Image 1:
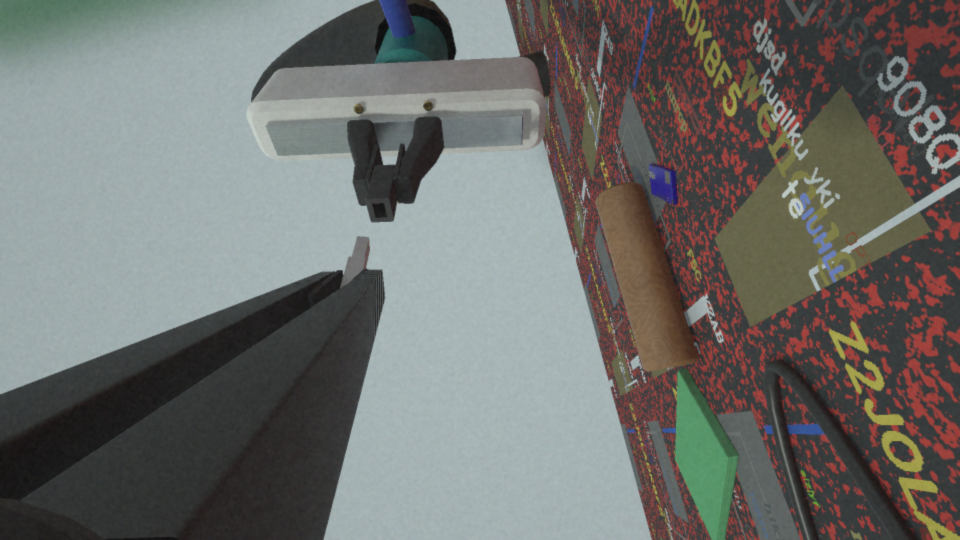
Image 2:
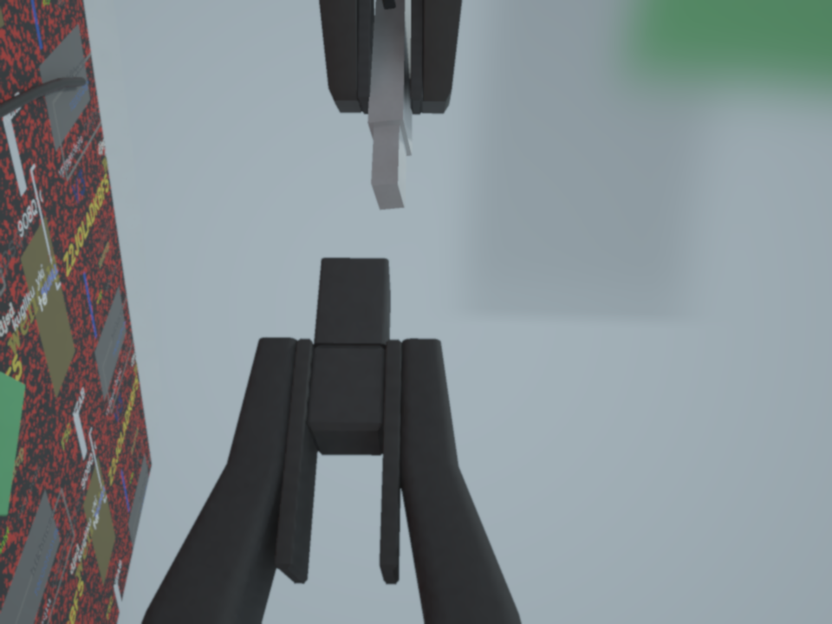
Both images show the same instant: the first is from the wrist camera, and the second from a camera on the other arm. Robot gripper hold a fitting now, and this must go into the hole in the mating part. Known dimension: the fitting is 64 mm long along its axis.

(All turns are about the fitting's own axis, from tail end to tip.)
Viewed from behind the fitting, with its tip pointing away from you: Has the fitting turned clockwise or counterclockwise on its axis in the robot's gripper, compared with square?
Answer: Clockwise
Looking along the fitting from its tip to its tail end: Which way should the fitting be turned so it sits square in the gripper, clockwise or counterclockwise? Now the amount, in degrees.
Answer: 9.3° clockwise
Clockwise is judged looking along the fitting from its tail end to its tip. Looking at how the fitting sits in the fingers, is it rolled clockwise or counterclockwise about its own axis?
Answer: Clockwise
